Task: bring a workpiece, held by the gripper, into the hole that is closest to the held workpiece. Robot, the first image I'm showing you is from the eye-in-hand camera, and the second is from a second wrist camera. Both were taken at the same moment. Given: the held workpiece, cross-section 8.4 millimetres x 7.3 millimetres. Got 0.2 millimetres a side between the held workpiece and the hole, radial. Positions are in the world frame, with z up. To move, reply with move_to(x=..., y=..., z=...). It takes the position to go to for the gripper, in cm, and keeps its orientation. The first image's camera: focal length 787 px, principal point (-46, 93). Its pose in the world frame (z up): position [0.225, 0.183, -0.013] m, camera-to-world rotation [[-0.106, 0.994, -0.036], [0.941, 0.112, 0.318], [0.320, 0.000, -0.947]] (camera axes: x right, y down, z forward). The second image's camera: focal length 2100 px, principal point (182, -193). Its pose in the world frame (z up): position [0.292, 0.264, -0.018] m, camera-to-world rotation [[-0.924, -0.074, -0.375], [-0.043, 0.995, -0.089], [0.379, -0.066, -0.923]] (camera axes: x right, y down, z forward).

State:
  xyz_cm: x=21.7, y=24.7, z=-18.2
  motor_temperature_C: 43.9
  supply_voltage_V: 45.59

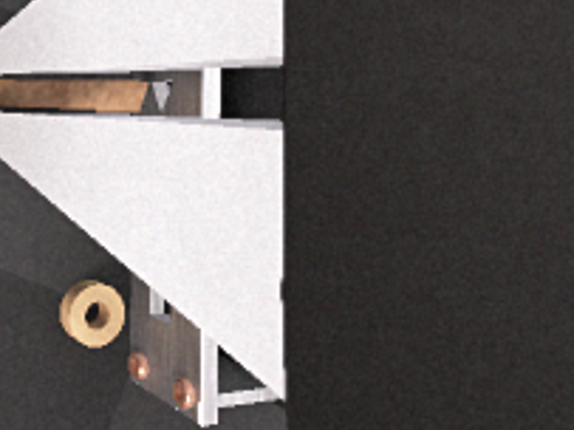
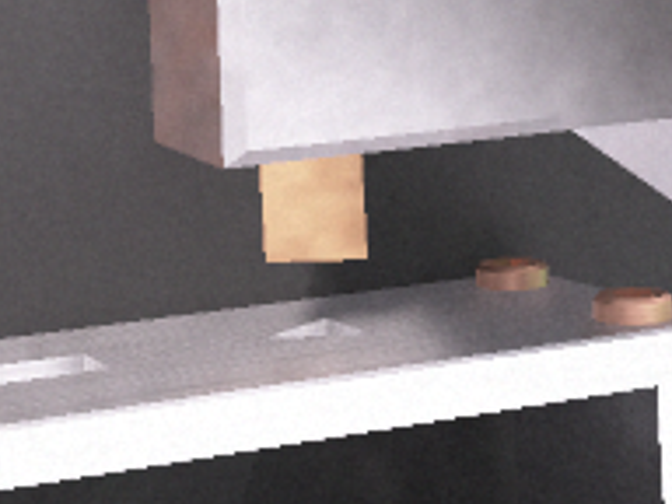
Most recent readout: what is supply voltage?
45.59 V
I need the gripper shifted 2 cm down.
move_to(x=21.7, y=24.7, z=-20.2)
